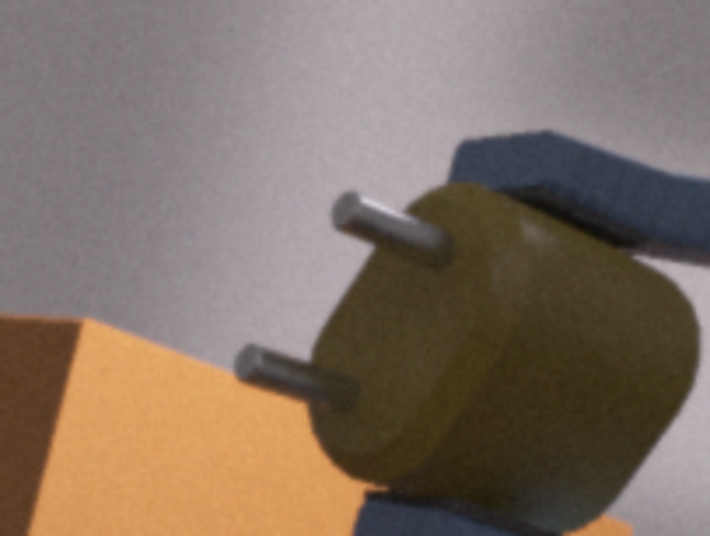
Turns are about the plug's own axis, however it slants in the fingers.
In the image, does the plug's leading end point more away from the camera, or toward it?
Toward
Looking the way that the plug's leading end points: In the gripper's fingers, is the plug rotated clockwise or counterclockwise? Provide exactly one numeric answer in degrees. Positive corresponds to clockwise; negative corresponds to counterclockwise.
-30
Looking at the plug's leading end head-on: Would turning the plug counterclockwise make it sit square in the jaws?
Yes
